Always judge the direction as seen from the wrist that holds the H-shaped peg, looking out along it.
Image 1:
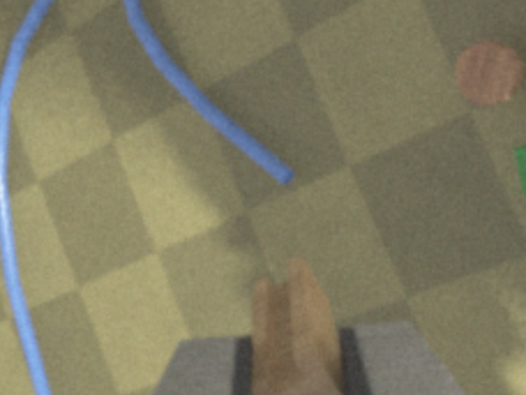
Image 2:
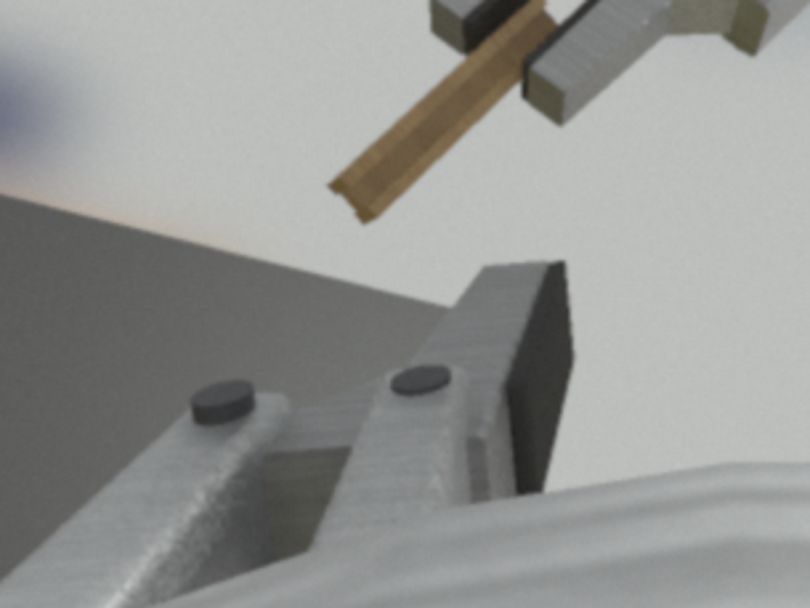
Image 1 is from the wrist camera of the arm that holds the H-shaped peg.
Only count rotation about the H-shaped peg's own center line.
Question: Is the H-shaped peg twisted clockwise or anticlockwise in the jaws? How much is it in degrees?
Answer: anticlockwise, 27°

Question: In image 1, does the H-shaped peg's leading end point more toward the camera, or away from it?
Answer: away
